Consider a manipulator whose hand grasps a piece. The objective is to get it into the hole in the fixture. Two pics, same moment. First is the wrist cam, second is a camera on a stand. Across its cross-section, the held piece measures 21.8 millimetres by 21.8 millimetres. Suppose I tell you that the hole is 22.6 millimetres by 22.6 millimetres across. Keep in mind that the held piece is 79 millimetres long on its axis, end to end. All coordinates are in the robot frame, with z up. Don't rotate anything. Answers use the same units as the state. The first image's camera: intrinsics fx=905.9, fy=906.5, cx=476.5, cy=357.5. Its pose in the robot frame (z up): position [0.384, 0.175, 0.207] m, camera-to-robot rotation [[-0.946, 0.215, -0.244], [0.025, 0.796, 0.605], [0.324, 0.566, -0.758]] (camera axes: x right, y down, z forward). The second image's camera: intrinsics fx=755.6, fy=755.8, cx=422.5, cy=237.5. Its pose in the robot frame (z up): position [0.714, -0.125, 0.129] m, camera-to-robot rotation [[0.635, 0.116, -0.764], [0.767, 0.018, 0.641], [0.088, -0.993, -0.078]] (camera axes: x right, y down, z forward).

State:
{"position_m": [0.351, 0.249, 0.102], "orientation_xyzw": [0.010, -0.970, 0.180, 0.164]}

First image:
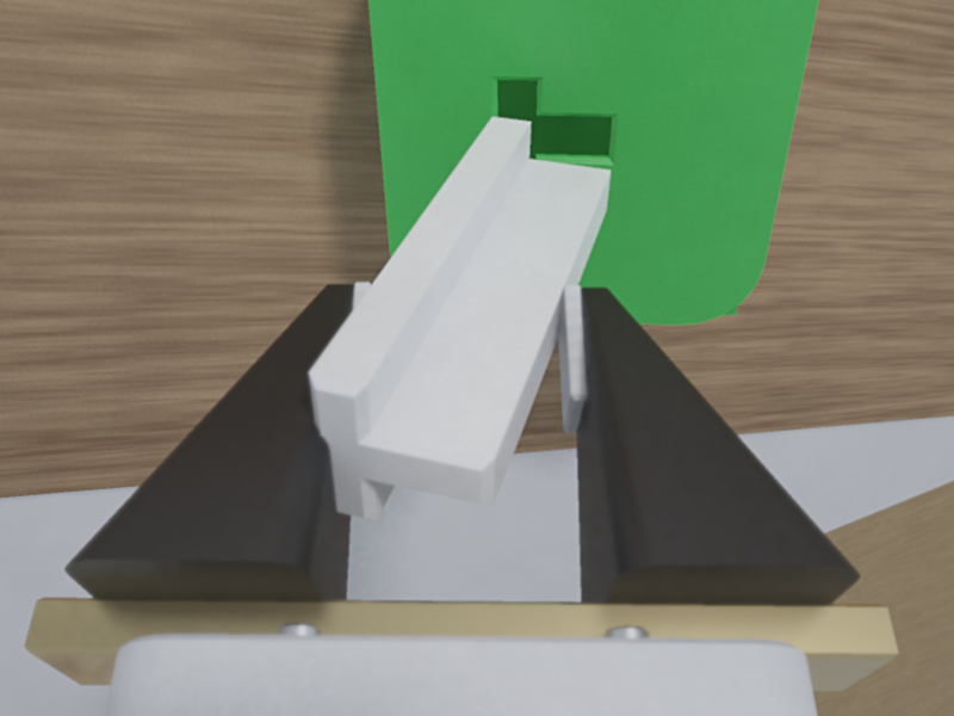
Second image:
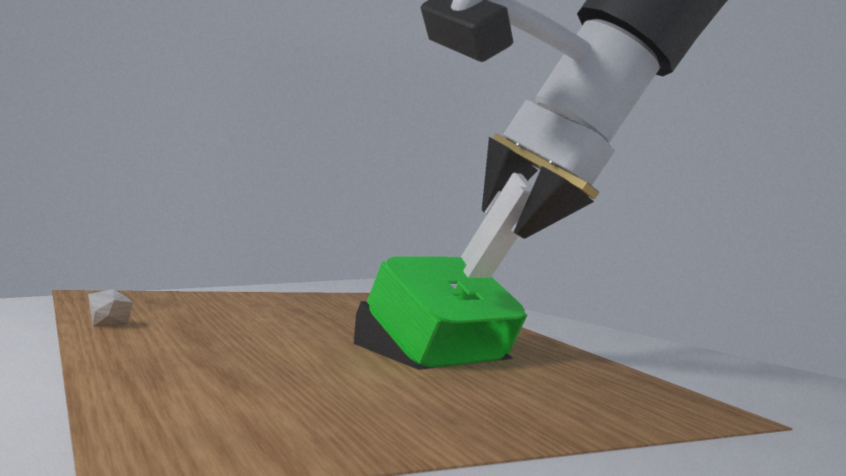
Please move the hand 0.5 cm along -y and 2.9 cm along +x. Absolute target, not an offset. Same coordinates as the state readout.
[0.380, 0.244, 0.102]

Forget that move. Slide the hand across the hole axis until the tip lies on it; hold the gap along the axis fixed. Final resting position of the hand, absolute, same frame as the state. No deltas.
[0.351, 0.249, 0.102]
